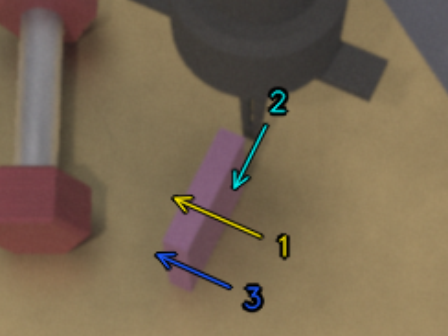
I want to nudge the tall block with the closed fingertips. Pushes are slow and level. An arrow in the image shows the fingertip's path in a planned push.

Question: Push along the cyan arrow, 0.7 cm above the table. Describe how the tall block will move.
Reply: It slides along with almost no turn.
